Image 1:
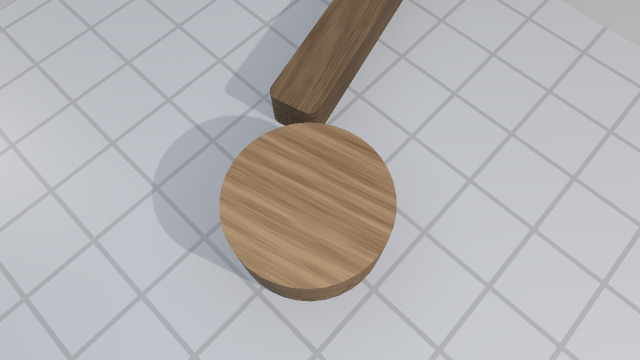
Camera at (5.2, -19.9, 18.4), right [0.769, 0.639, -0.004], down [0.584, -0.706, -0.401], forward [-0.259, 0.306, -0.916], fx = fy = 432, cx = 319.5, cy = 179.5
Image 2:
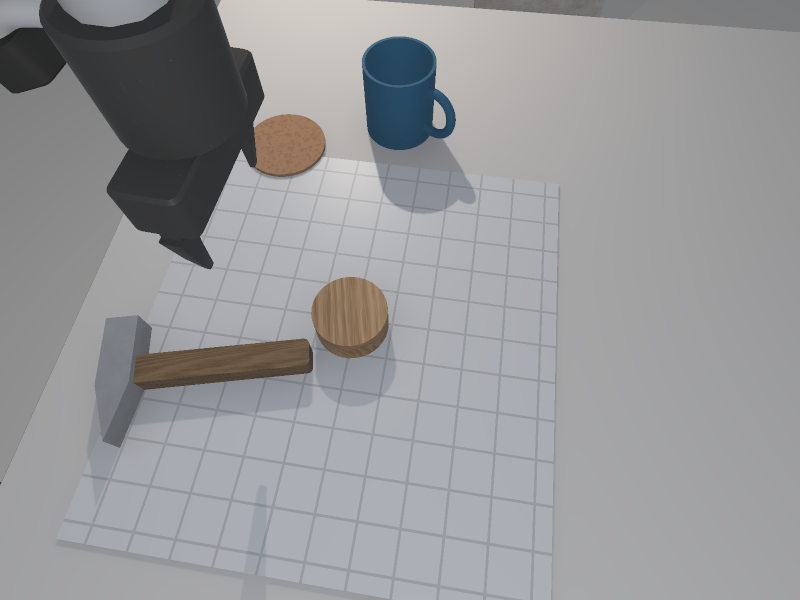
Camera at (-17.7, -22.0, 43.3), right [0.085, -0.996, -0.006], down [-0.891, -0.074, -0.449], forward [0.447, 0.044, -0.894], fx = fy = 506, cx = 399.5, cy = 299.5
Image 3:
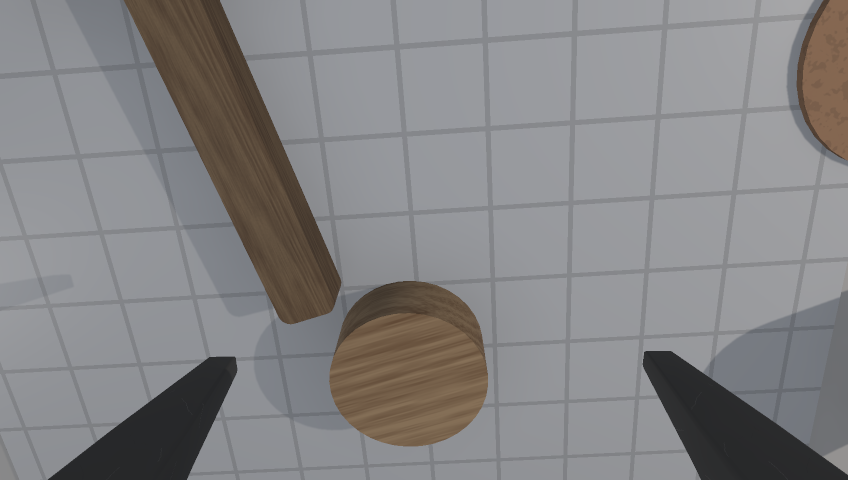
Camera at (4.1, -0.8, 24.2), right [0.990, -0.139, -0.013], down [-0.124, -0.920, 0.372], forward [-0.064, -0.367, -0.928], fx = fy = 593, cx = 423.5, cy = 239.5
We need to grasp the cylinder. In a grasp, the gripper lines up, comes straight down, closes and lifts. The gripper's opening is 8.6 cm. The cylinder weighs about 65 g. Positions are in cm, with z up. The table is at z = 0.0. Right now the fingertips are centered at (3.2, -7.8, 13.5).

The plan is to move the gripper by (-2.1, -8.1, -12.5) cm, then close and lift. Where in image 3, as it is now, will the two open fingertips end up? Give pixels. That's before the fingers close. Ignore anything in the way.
(319, 363) and (506, 361)

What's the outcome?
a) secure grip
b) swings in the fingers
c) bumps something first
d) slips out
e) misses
a

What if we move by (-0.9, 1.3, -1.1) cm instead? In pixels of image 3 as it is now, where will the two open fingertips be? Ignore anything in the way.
(198, 289) and (585, 283)

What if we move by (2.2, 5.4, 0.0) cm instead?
(281, 91) and (772, 80)
